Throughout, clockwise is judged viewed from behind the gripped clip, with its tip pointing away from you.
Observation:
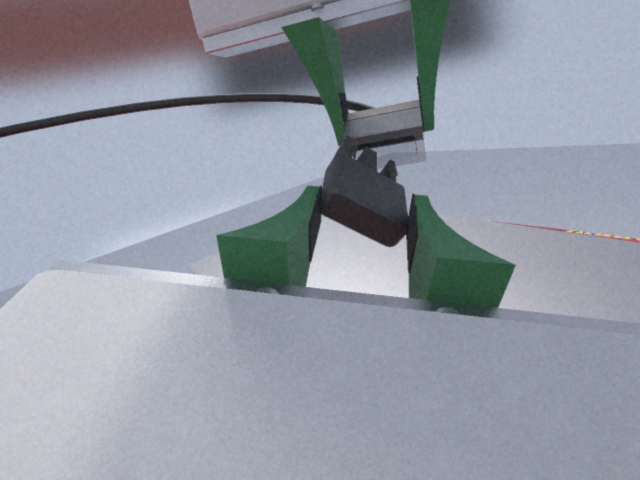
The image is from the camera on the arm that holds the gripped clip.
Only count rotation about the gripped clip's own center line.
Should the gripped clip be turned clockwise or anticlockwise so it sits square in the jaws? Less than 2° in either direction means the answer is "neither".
anticlockwise

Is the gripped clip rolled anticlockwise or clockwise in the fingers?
clockwise
